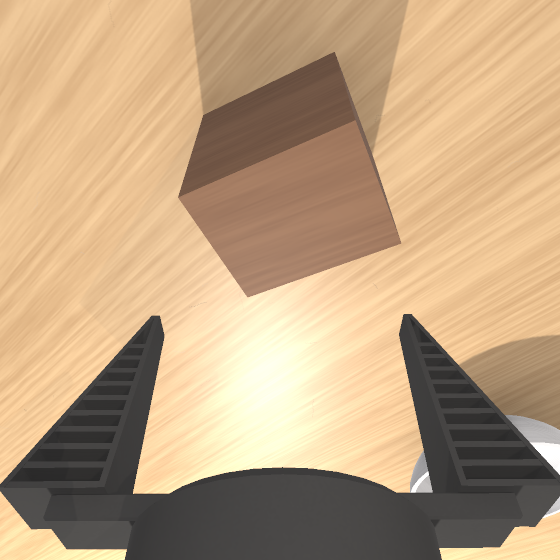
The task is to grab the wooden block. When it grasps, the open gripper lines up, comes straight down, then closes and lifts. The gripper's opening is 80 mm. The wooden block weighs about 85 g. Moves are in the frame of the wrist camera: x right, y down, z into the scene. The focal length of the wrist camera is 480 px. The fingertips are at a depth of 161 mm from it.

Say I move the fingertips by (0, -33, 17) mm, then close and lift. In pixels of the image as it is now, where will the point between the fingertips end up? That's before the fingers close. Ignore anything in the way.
(281, 231)

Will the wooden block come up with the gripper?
No.
